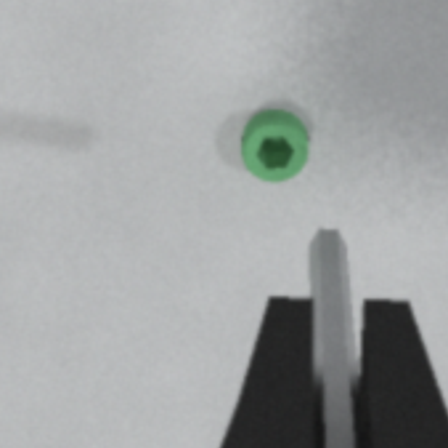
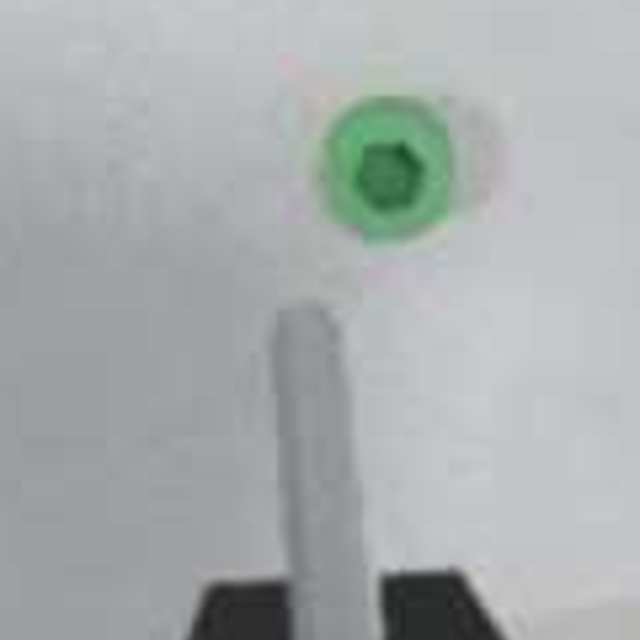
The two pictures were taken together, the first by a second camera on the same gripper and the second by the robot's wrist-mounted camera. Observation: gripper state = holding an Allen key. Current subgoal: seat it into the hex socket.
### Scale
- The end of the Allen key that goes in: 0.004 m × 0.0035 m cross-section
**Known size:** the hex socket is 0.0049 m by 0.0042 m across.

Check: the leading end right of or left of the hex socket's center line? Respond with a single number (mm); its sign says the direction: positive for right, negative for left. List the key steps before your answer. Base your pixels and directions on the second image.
Leading end at (305, 329), hex socket at (389, 177)
Gap along the axis ≈ 25.8 mm
Pushed straight in, it lands at (305, 203)
Its miss has a component of 84.9 px left
Scale that way ≈ 16.02 px/mm
Offset = 84.9 / 16.02 = 5.3 mm
Answer: -5.3

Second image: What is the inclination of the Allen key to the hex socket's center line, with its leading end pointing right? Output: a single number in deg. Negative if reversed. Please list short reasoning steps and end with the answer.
Leading end at (305, 329)
20 mm back along its center line: (323, 524)
If it were straight, that would be at (305, 453)
The difference has a component of 15.6 px right
At about 20.2 px/mm, that's 15.6 / 20.2 = 0.8 mm
Its tail end leans asin(0.8 / 20) = 2° that way, so its leading end points left
Answer: -2

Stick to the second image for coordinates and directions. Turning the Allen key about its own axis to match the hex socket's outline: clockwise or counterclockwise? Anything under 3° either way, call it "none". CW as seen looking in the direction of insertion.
counterclockwise

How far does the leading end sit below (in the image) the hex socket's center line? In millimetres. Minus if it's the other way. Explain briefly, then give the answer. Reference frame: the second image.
Leading end at (305, 329), hex socket at (389, 177)
Gap along the axis ≈ 25.8 mm
Pushed straight in, it lands at (305, 203)
Its miss has a component of 23.9 px down in the image
Scale that way ≈ 15.88 px/mm
Offset = 23.9 / 15.88 = 1.5 mm
Answer: +1.5

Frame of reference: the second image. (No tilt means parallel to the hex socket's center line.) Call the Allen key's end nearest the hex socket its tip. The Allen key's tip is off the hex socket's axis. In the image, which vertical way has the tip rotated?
Up

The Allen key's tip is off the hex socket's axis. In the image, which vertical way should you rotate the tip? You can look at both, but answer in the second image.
Down
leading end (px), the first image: (327, 244)
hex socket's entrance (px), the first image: (275, 152)
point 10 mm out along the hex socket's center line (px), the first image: (276, 189)
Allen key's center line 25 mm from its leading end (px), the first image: (331, 325)
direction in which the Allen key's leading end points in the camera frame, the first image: [-0.03, -0.08, 1.00]
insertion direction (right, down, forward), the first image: [-0.06, -0.28, 0.96]
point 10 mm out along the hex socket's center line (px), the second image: (393, 221)
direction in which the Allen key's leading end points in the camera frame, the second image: [-0.10, -0.63, 0.77]
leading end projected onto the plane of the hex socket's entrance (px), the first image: (318, 143)

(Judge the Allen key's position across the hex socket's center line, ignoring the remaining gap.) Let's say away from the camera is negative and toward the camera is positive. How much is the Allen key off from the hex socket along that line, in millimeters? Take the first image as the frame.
+0.9 mm

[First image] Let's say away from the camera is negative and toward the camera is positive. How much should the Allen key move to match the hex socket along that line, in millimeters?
-0.9 mm
